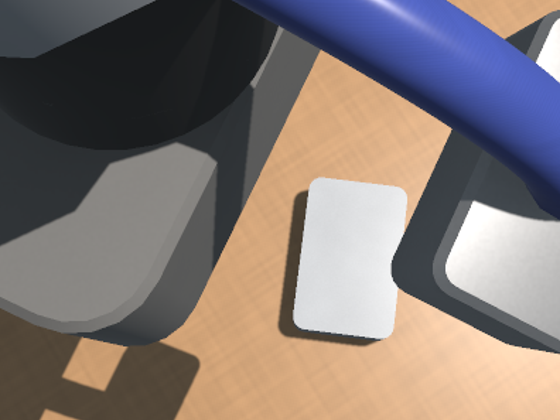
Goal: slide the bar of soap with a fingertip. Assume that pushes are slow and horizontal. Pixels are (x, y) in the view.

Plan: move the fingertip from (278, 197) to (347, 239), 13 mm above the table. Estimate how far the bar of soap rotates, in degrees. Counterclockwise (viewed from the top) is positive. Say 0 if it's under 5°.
-23
